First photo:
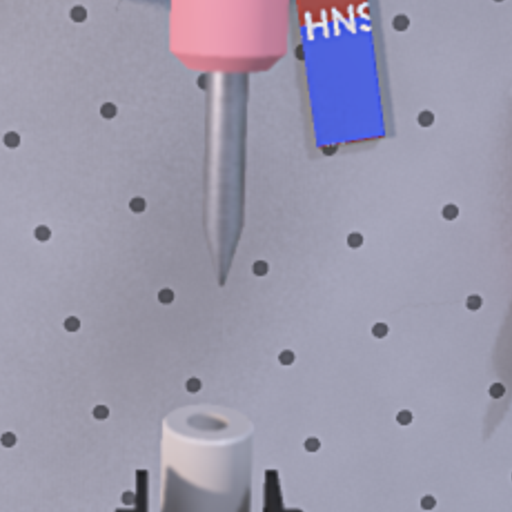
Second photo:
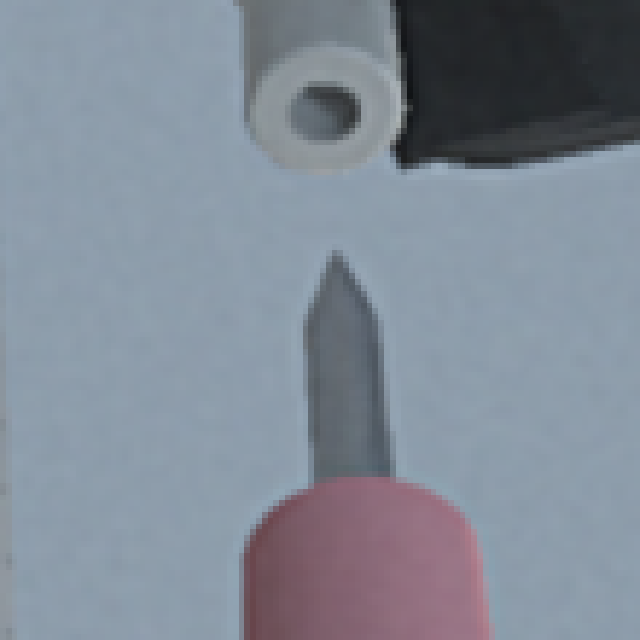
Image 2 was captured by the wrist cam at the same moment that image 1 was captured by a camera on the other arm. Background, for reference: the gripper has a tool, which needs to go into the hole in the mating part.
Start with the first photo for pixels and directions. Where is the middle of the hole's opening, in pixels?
[207, 421]
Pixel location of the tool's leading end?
[221, 284]
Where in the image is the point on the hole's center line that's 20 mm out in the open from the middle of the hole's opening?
[212, 263]
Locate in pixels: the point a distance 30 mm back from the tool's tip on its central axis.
[228, 35]
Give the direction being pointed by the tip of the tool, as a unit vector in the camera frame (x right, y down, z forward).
[-0.02, 0.99, 0.14]
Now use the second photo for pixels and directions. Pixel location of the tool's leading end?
[335, 255]
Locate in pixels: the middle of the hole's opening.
[324, 113]
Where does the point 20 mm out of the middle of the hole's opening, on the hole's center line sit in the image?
[338, 294]
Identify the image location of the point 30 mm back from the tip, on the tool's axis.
[362, 589]
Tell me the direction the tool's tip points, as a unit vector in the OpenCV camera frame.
[-0.02, -0.51, 0.86]
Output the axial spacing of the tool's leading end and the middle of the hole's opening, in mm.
17.4 mm
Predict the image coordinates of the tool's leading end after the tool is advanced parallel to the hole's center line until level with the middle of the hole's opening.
[323, 100]
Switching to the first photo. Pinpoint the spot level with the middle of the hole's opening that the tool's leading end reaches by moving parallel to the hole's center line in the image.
[216, 422]
